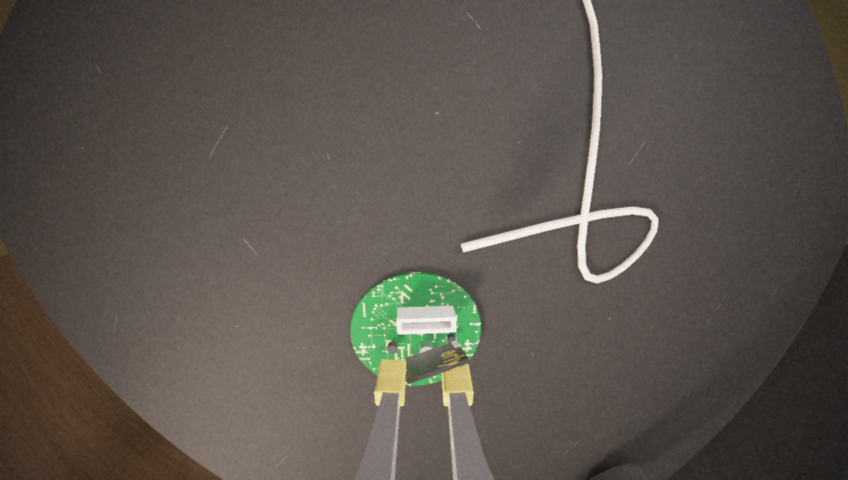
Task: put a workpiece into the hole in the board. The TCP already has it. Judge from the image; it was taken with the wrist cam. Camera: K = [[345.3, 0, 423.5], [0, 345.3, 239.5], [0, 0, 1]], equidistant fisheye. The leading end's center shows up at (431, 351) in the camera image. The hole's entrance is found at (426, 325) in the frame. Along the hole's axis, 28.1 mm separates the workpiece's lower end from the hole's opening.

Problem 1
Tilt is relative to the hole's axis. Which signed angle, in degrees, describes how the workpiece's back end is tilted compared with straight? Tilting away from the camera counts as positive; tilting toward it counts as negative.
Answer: -20°

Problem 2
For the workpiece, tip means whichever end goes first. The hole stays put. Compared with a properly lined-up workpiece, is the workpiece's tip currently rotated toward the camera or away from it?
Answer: The tip is rotated 20° away from the camera.

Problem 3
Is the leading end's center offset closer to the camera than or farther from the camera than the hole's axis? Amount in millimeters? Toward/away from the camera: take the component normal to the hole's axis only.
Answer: 2.8 mm closer

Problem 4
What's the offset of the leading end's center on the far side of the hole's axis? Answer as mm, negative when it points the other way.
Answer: -2.8

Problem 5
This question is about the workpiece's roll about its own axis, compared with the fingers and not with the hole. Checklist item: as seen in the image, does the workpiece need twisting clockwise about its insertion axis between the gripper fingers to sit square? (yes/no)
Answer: Yes

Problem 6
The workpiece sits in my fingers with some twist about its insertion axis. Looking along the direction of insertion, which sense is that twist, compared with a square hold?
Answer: Counterclockwise

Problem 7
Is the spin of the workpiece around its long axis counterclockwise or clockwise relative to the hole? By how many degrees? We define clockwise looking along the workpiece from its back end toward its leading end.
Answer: 18° counterclockwise

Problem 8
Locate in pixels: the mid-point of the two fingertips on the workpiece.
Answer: (424, 366)

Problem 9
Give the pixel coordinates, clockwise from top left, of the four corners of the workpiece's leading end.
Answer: (405, 357), (456, 340), (457, 344), (406, 361)

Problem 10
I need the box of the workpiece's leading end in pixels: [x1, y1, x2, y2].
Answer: [405, 340, 457, 361]

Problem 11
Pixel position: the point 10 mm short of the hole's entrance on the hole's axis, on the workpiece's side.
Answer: (428, 335)

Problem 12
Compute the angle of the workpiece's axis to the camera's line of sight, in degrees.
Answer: 14

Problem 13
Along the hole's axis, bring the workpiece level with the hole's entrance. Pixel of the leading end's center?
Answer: (426, 321)
